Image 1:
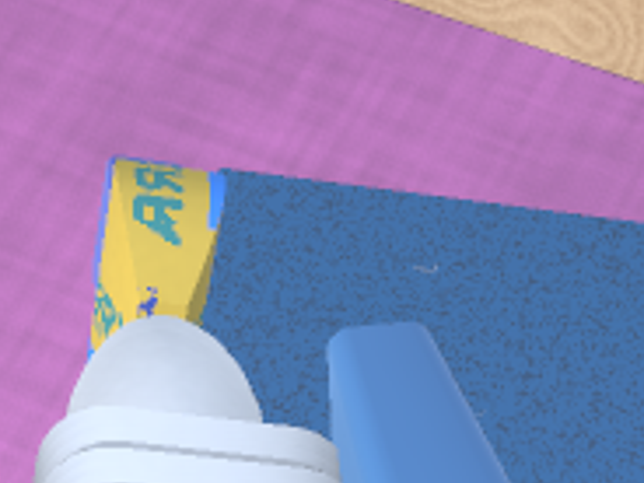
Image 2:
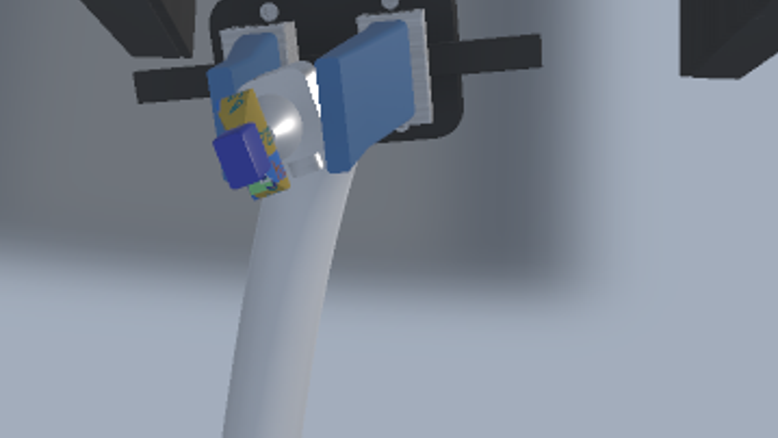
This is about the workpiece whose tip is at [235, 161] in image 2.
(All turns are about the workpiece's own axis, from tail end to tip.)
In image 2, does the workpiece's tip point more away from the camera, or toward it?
Toward
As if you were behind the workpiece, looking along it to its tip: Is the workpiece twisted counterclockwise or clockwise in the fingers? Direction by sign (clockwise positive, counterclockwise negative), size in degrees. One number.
+14
